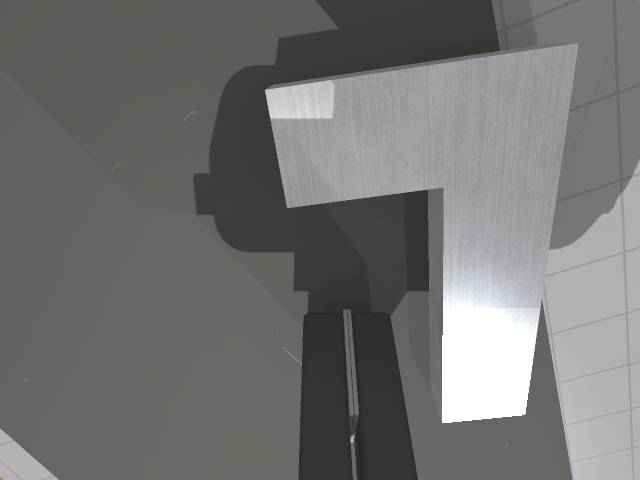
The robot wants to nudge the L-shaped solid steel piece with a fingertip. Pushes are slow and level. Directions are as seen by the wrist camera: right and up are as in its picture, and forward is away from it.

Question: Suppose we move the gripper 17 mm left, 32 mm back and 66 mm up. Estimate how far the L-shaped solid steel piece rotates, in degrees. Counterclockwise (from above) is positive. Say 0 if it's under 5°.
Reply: -24

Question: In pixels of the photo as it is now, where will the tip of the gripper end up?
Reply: [287, 90]

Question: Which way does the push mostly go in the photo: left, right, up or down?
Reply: up

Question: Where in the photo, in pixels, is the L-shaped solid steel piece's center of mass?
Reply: [454, 236]
